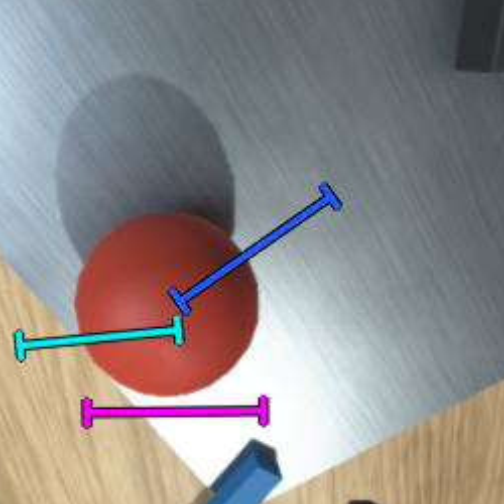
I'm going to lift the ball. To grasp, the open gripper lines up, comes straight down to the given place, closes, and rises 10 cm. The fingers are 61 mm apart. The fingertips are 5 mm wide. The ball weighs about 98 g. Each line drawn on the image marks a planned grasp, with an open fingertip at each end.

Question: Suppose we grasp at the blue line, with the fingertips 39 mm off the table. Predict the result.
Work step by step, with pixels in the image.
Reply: Open fingertips: (179, 301) and (330, 196)
Way in: a finger hits the ball at (178, 347).
Answer: A finger hits the ball on the way in.
